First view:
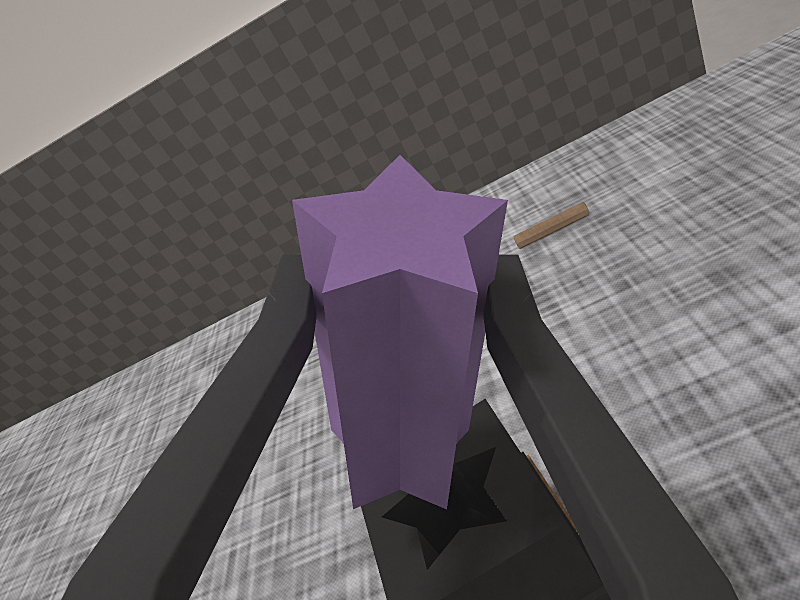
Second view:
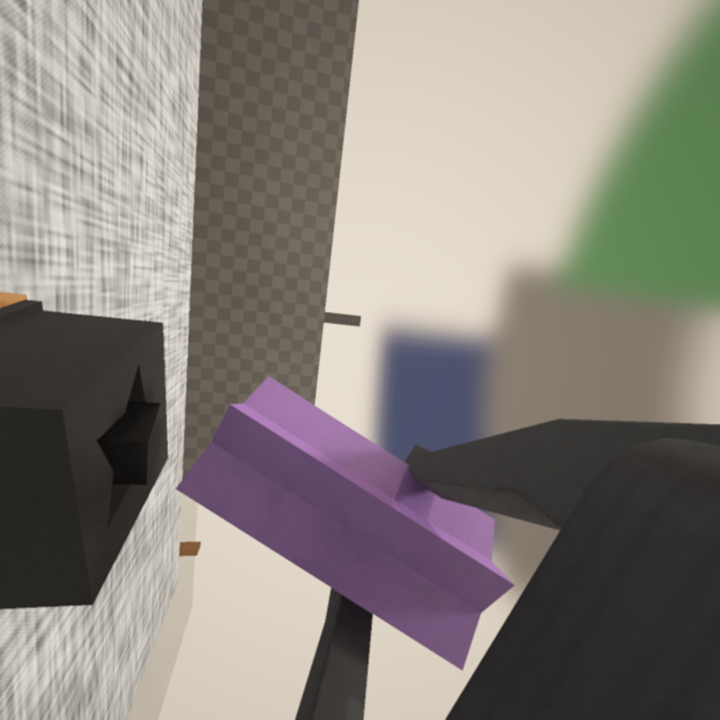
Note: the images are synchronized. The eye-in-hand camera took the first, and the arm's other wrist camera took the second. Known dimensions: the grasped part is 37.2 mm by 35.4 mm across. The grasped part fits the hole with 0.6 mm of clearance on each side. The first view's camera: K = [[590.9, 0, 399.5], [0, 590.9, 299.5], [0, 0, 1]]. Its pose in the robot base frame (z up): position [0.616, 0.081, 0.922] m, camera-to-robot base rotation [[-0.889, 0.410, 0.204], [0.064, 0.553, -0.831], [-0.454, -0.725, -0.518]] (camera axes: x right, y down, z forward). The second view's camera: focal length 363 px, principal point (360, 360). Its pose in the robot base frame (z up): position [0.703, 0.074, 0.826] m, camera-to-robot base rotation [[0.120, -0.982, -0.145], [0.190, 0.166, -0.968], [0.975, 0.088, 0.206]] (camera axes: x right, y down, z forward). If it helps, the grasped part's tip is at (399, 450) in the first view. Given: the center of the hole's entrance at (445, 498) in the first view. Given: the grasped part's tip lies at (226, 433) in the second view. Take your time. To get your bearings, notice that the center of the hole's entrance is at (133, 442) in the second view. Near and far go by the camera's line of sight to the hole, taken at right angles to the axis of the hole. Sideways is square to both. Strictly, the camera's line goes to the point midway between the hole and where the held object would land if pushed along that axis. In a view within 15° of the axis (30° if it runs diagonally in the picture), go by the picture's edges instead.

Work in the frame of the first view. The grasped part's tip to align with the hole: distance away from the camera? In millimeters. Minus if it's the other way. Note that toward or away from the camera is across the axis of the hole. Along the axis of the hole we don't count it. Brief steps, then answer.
The first view: leading end at (399, 450), hole at (445, 498)
The second view: leading end at (226, 433), hole at (133, 442)
Let g be the gap along the axis, d the offset away from the first view's camera, and s the offset to the right in the first view
s ≈ -2.1 mm
In the first view it looks 16.6 mm out along the axis: 0.66 g + 0.75 d + 0.01 s = 16.6
In the second view it looks 21.4 mm out along the axis: 0.95 g + 0.22 d + 0.23 s = 21.4
Solving: g = 22.5 mm, d = 2.4 mm
Answer: -2.4

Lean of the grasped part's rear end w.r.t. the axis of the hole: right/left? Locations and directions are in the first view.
right

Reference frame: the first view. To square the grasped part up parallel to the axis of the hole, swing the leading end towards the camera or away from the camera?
towards

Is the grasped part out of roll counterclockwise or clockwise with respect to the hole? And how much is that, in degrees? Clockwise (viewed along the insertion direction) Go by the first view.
20° clockwise

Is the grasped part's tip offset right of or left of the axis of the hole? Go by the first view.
left

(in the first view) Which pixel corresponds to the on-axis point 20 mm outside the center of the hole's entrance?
(414, 456)

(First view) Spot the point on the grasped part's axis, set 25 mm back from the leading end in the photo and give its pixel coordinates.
(399, 398)

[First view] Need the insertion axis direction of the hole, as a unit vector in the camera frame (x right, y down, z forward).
[0.45, 0.73, 0.52]

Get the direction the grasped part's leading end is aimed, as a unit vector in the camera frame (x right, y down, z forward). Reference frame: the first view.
[0.00, 0.67, 0.74]

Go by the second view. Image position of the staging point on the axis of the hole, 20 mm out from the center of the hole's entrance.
(215, 445)

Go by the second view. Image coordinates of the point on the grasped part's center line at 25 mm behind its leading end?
(303, 482)

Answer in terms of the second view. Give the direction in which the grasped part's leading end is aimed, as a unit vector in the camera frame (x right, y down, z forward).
[-0.84, -0.54, 0.00]

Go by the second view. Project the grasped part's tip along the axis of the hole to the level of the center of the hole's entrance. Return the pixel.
(135, 429)

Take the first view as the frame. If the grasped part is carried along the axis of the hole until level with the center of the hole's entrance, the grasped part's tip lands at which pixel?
(436, 497)
